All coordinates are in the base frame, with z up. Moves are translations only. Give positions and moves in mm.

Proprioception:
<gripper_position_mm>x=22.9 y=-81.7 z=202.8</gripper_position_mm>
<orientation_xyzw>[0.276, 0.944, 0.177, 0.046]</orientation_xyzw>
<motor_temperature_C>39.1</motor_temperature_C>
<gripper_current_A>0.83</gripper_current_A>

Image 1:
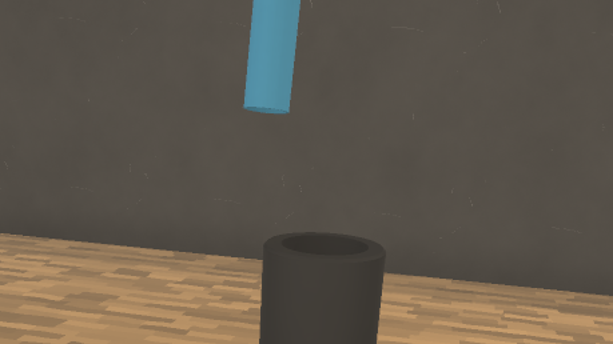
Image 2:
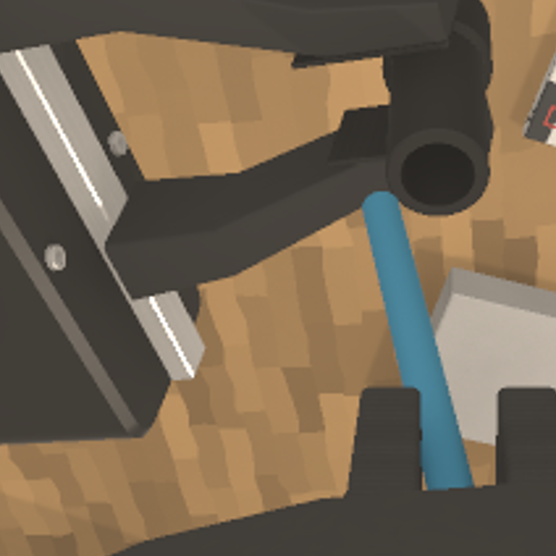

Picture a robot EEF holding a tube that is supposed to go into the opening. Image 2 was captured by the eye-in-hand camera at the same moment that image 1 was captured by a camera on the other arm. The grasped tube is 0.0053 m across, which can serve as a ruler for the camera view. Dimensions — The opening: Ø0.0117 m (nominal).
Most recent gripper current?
0.83 A

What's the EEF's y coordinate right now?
-81.7 mm
